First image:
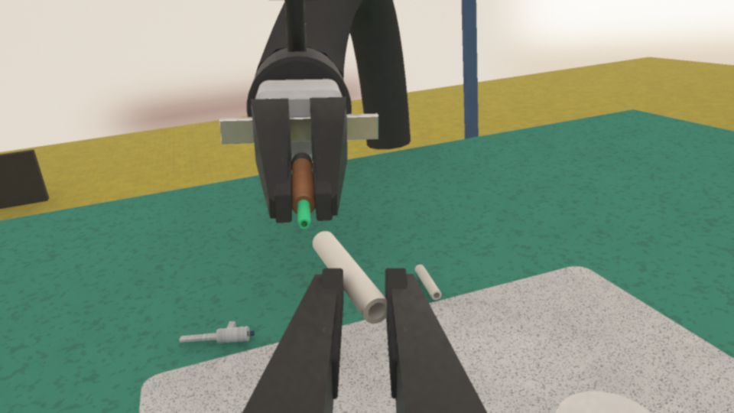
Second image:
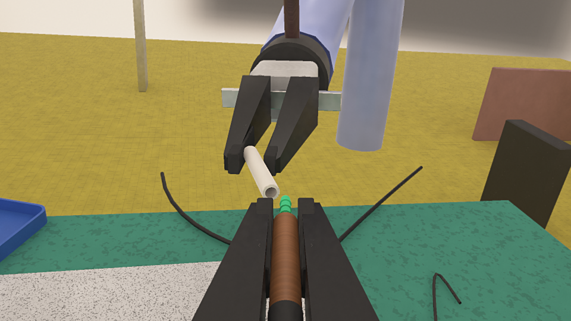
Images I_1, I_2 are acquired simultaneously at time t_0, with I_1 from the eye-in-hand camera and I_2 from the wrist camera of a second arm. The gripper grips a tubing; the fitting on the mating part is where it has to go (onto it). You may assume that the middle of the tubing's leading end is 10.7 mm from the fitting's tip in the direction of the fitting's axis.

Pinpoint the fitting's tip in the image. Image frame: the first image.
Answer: (304, 224)
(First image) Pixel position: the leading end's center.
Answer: (323, 241)
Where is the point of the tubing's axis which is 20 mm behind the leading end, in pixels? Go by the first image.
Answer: (342, 266)
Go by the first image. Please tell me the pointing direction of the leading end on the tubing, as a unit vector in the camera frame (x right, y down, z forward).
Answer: [-0.38, -0.35, 0.85]
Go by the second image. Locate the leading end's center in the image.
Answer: (271, 192)
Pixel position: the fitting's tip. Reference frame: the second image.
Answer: (285, 199)
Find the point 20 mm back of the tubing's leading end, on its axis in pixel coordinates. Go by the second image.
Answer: (261, 174)
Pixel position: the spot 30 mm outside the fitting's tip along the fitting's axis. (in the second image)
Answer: (285, 169)
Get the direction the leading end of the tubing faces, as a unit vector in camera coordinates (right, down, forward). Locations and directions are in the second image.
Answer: [0.27, 0.39, -0.88]
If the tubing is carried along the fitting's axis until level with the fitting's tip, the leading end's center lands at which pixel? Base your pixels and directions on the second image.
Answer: (270, 204)
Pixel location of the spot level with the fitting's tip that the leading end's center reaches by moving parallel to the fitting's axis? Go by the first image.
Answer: (322, 229)
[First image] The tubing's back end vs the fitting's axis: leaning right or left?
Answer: right
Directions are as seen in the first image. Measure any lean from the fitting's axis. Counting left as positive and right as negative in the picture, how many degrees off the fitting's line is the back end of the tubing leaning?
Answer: -16°
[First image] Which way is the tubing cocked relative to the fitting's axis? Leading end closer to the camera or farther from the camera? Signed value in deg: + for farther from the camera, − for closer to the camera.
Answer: -1
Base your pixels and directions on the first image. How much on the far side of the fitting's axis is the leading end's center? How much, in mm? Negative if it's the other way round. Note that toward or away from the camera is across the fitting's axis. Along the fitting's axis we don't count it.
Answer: 2.7
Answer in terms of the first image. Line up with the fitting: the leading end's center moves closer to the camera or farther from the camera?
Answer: closer
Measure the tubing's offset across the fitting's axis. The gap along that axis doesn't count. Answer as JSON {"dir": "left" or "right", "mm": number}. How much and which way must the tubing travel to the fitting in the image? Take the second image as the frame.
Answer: {"dir": "right", "mm": 6.4}
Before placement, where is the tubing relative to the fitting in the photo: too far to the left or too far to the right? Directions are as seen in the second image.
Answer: It's too far to the left.
